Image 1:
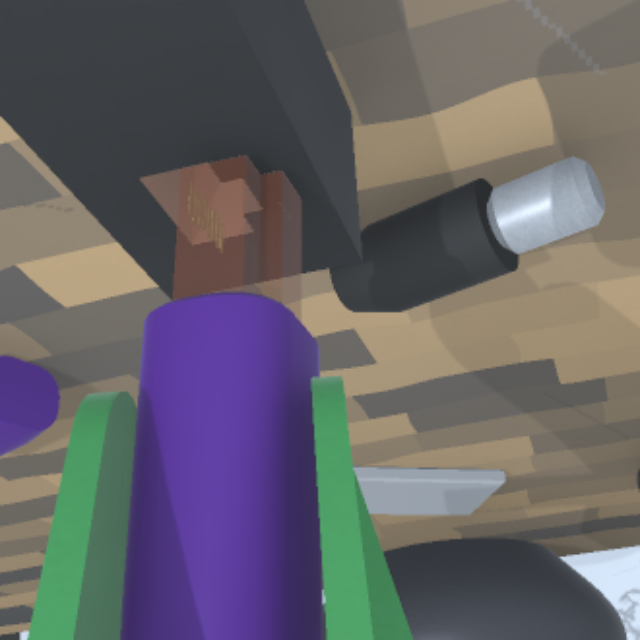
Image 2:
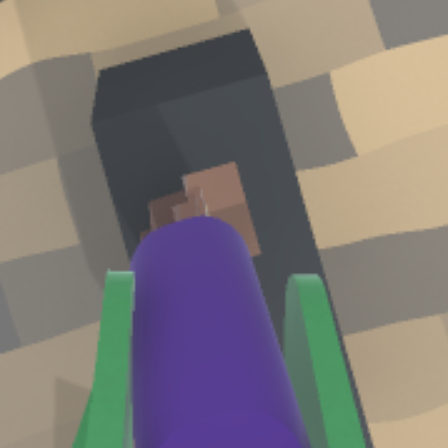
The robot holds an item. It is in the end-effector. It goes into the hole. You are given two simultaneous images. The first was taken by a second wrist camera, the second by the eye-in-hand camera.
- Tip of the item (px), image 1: (239, 193)
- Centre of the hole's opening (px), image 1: (199, 206)
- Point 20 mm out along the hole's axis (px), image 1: (194, 386)
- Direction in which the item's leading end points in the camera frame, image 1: [-0.04, -0.90, 0.43]
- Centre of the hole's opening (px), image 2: (221, 215)
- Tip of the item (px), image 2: (187, 237)
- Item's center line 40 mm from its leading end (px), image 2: (222, 435)
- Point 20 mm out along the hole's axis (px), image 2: (235, 301)
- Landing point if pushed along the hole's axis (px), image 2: (187, 235)
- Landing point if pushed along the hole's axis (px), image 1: (239, 188)
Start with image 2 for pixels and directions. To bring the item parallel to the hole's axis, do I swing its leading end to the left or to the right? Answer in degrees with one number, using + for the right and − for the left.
2
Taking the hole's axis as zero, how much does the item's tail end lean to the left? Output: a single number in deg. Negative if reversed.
-2
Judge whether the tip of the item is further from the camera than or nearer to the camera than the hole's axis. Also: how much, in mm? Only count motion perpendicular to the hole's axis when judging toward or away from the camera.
Further, 2.0 mm
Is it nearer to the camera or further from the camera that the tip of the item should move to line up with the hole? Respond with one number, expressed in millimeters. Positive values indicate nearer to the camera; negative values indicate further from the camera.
2.0
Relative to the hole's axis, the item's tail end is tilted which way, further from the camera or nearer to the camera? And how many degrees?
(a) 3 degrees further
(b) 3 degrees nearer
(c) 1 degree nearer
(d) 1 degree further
b
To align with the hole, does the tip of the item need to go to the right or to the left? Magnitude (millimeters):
Right, 4.5 mm
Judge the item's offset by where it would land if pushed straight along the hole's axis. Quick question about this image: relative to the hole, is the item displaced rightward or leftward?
It's displaced leftward.
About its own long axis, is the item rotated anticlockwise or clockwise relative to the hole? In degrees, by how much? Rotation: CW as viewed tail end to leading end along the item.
Anticlockwise, 2 degrees
